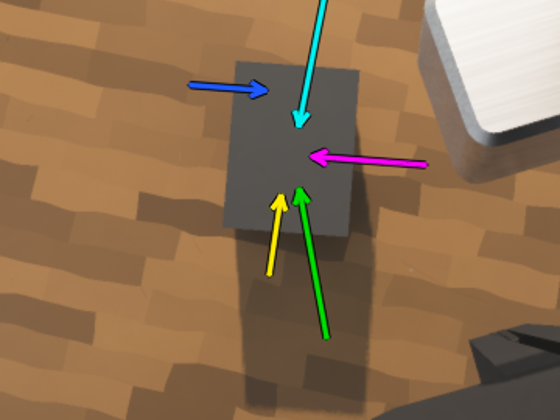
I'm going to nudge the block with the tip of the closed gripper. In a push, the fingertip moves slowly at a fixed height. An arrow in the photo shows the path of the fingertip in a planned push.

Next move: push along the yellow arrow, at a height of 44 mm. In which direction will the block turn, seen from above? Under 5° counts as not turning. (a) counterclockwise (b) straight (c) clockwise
b
